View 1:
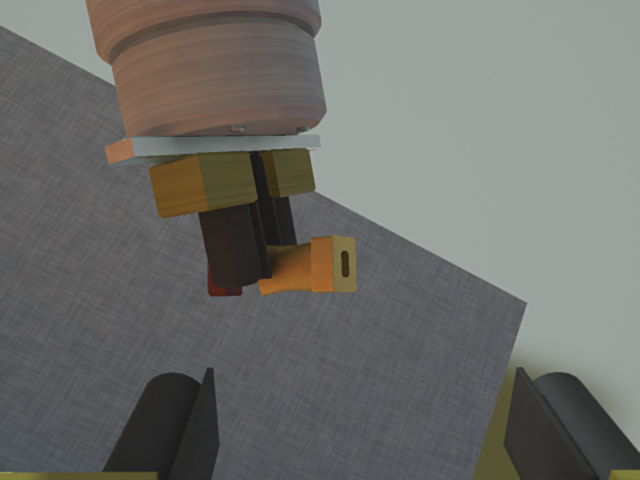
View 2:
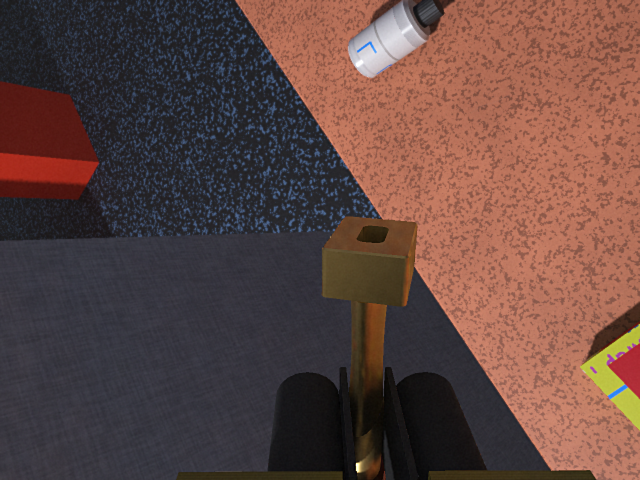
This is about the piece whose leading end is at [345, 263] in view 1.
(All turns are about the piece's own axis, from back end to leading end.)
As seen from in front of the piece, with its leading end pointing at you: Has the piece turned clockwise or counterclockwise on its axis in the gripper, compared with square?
Clockwise
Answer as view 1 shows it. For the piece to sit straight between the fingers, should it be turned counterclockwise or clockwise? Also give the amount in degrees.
Counterclockwise, 15 degrees
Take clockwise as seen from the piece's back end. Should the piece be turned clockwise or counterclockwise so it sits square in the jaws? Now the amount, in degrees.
Clockwise, 15 degrees
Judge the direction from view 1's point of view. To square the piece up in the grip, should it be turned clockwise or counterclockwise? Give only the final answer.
Counterclockwise
